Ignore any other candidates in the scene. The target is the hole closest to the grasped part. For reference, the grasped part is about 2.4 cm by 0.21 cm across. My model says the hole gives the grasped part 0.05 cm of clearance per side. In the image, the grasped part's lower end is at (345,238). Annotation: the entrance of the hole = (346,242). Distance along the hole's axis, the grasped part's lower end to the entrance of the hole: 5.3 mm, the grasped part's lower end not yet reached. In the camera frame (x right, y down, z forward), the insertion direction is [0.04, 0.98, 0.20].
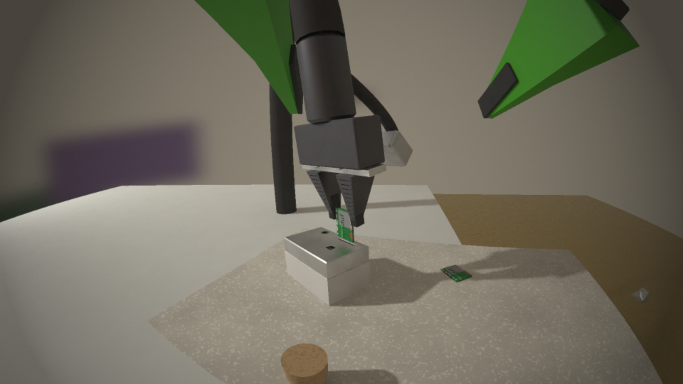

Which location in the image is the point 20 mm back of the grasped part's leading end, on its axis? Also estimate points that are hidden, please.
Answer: (344,220)
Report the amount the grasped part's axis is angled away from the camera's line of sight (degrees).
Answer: 64
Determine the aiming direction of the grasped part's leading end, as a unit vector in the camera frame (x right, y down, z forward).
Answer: [0.05, 0.96, 0.27]
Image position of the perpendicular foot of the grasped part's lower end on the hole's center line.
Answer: (346,237)
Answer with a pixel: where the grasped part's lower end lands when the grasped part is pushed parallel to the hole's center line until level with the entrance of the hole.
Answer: (345,243)
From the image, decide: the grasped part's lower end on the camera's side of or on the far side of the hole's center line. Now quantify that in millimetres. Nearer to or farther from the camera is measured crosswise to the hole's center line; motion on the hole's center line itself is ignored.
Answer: Can't tell exactly from this view: somewhere between 12.0 mm to the camera's side and 1.0 mm to the camera's side. A closer look or another angle would help.
